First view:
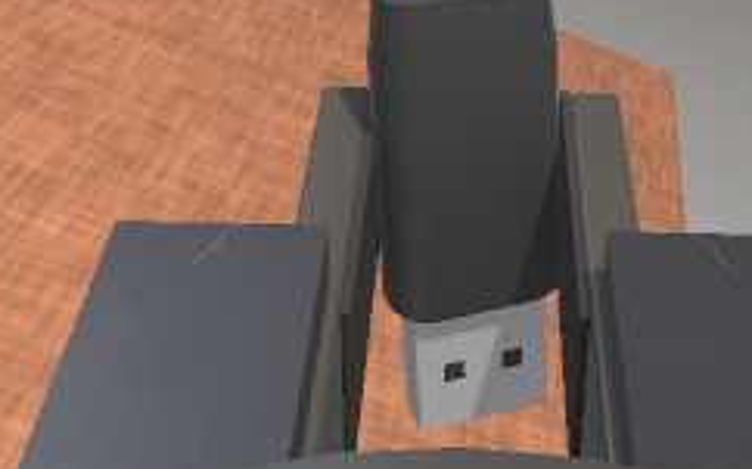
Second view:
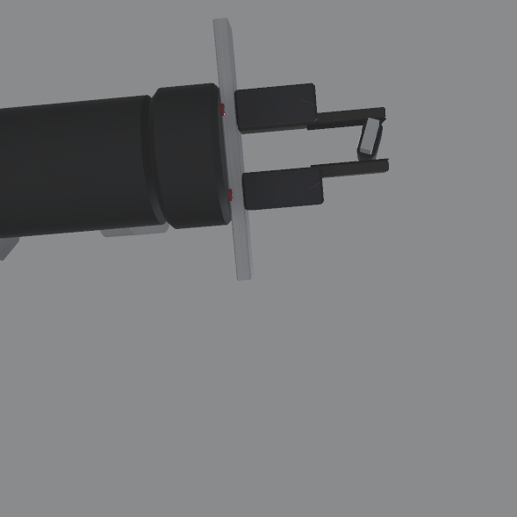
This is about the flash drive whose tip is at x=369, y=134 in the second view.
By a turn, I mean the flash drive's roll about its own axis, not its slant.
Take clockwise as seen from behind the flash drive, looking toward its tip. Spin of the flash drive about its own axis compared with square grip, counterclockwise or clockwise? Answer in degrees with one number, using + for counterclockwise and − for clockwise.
19
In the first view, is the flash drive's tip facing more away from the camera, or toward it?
Away
